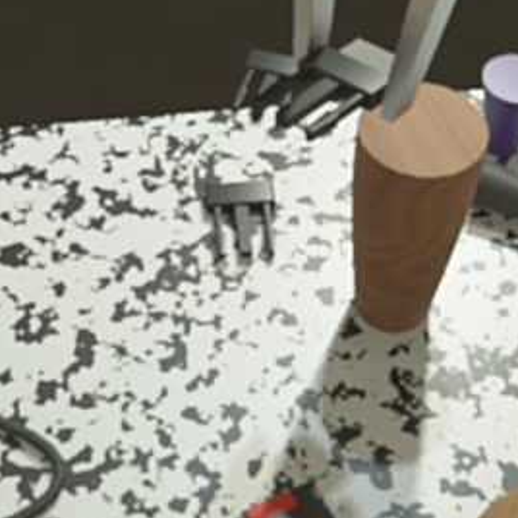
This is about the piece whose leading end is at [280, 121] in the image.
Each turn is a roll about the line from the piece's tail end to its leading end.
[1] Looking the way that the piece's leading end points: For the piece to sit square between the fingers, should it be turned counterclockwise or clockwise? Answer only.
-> Counterclockwise
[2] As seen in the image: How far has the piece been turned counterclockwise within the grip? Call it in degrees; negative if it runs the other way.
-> 6
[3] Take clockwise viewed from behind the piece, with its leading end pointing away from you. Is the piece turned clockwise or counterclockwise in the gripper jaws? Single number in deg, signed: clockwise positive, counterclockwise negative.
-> 6
